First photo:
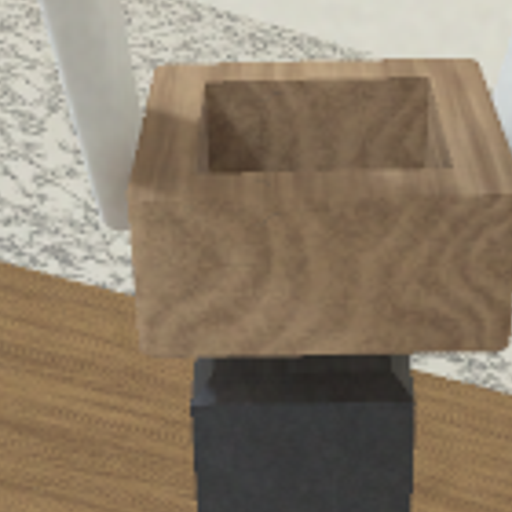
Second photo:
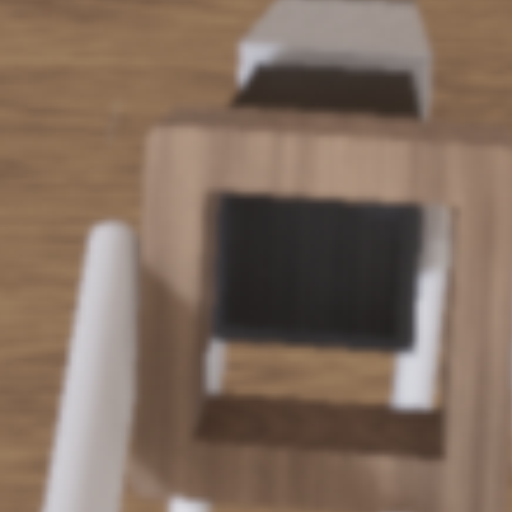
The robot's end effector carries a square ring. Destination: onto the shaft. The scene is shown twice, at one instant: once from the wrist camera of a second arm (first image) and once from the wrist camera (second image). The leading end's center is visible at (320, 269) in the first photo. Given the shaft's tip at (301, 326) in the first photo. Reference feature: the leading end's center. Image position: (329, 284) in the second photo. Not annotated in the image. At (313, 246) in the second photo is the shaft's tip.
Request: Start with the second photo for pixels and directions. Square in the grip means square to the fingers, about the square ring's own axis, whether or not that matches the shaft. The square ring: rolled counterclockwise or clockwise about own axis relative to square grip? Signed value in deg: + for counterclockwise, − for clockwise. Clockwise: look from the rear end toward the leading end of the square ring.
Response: -2
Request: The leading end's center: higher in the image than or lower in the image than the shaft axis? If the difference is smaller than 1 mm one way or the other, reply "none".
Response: Lower
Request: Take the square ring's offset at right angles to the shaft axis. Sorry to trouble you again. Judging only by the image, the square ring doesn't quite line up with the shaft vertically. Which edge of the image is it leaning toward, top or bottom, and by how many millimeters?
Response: Bottom, 1.9 mm
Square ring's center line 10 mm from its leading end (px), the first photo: (319, 165)
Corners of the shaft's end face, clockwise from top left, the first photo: (219, 287), (381, 284), (392, 370), (212, 373)
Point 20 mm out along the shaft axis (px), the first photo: (298, 125)
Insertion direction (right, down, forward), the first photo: [0.03, 0.85, 0.53]
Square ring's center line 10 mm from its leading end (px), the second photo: (326, 312)
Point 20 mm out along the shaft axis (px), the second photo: (304, 296)
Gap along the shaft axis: 7.1 mm
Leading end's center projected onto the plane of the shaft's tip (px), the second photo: (331, 267)
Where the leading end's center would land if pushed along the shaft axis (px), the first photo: (320, 336)
